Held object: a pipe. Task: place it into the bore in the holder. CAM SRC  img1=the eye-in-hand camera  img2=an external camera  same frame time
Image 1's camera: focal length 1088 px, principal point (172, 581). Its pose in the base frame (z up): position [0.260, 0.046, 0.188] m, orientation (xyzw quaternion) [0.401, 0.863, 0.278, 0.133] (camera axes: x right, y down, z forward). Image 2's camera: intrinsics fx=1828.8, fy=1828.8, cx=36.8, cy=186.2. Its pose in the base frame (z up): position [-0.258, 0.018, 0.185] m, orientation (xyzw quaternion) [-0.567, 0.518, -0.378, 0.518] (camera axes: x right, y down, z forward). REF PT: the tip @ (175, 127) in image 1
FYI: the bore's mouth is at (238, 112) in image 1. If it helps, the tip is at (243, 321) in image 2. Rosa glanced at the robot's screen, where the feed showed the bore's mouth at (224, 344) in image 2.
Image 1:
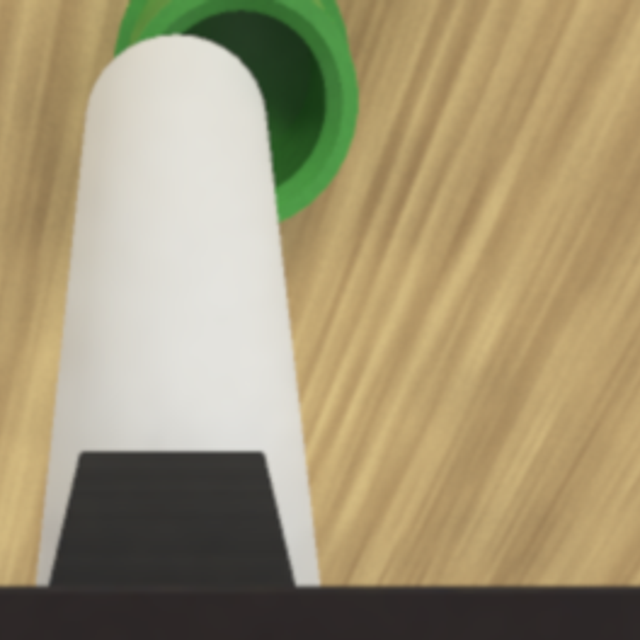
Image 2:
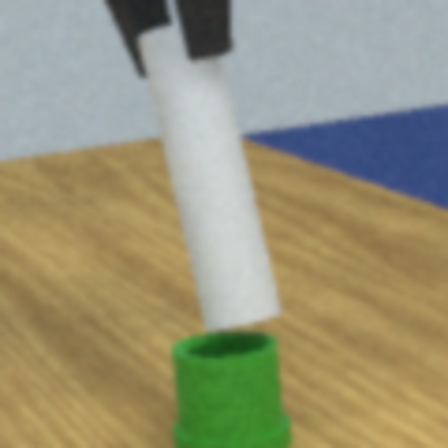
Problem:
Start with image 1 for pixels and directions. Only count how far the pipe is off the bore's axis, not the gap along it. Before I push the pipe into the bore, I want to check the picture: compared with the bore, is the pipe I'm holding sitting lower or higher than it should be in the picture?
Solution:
lower

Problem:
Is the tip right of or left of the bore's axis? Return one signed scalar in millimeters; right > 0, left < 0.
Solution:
-8.5

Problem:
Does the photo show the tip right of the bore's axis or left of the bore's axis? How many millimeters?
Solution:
8.5 mm left

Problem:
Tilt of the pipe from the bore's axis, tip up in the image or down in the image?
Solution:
up

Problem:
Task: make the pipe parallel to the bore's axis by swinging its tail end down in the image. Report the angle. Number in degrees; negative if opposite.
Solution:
-14

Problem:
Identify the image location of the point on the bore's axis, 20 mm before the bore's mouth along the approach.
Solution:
(245, 151)

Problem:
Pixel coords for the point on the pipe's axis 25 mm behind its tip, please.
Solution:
(176, 232)

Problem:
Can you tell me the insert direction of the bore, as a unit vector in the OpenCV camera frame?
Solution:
[0.01, -0.59, 0.81]

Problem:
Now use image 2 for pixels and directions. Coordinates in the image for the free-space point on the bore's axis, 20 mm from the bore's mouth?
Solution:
(218, 281)

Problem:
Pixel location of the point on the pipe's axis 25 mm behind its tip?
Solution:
(225, 242)

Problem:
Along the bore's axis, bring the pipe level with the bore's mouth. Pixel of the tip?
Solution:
(245, 338)

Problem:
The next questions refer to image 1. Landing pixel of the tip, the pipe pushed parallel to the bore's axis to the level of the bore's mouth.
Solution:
(175, 118)
